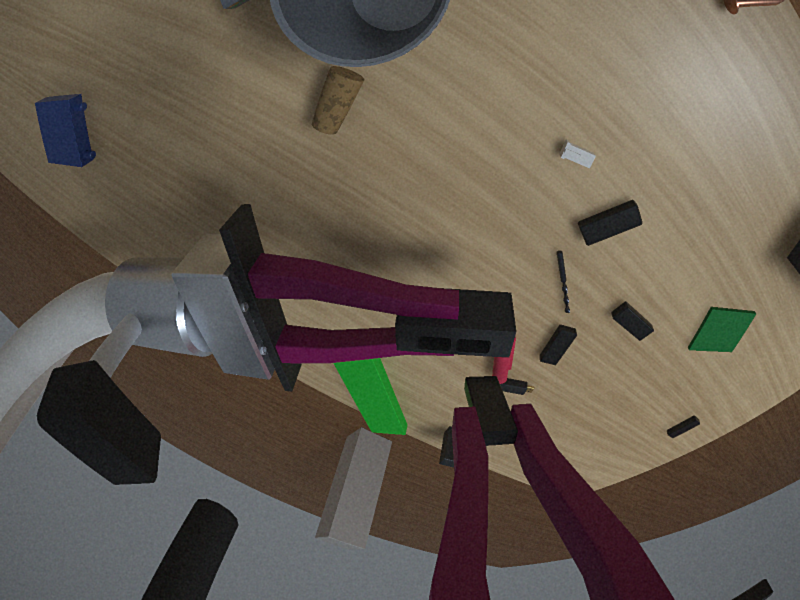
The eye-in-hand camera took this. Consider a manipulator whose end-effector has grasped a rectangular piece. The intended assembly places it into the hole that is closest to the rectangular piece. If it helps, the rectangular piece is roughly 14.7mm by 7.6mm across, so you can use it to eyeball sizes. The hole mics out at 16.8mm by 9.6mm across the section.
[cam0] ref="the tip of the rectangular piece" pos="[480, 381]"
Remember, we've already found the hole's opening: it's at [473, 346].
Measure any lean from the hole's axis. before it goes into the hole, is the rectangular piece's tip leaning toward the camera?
no
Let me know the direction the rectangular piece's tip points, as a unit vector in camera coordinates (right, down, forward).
[-0.01, -0.39, 0.92]
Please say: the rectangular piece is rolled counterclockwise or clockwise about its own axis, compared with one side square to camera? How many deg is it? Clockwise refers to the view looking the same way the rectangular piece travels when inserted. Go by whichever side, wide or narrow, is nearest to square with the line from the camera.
21° clockwise
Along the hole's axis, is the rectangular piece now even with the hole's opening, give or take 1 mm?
No
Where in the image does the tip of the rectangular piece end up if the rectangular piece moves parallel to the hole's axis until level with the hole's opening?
[479, 348]
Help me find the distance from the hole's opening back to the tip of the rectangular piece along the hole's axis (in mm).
20.2
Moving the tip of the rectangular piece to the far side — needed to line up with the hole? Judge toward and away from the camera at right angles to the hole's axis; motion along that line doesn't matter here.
No
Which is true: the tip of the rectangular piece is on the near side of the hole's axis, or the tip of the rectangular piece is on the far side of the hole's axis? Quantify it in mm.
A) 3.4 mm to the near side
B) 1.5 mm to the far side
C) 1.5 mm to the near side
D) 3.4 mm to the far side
B
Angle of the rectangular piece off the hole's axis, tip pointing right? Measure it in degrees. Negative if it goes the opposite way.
-10
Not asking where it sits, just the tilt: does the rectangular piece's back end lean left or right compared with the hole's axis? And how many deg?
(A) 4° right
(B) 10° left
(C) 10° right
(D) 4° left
C
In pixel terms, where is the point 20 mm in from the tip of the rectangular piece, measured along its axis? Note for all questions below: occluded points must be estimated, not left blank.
[489, 409]
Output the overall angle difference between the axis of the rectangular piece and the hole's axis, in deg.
21
